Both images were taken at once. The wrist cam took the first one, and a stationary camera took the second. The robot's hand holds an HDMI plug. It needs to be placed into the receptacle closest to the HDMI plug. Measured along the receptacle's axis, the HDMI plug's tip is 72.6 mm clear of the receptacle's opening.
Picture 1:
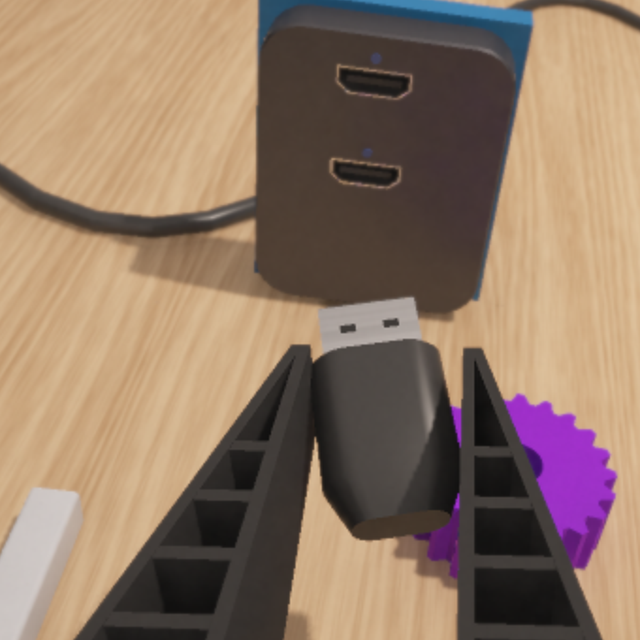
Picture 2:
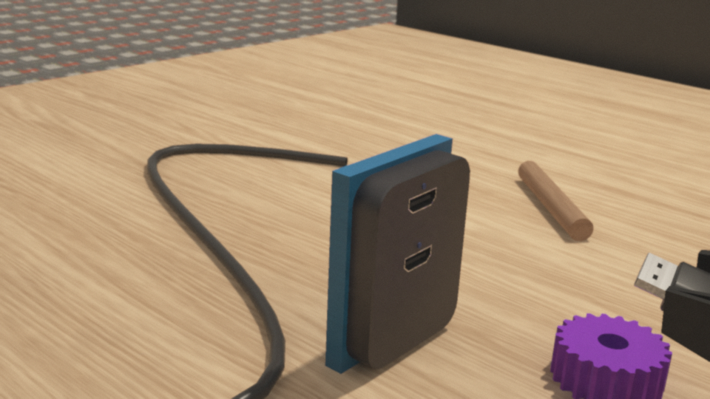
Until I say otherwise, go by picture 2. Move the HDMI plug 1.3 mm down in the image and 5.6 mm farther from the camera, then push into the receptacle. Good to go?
No. That move goes the wrong way. Swing the HDMI plug's tail end 7 degrees up in the image and 19 degrees closer to the camera, pivoting on its tip. Twist it 8 degrees clockwise, as seen from its tail end. Shift the HDMI plug 1.3 mm down in the image and 5.6 mm closer to the camera. Then slide it straight in.
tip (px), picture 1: [366, 311]
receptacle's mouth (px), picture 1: [373, 83]
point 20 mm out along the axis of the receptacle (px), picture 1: [364, 129]
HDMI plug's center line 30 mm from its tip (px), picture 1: [396, 496]
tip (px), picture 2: [640, 270]
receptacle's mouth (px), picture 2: [422, 201]
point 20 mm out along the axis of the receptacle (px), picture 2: [473, 218]
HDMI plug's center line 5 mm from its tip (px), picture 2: [656, 278]
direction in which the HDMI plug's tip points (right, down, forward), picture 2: [-0.86, -0.42, 0.28]
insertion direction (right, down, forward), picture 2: [-0.77, -0.28, 0.58]
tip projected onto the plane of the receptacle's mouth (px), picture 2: [431, 200]
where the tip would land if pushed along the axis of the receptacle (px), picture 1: [400, 92]

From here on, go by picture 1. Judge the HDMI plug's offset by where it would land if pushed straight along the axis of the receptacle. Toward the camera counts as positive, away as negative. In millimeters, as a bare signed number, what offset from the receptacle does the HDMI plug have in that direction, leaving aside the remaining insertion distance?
-0.9

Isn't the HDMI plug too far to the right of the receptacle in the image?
Yes

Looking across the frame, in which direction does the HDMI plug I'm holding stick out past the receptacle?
To the right.
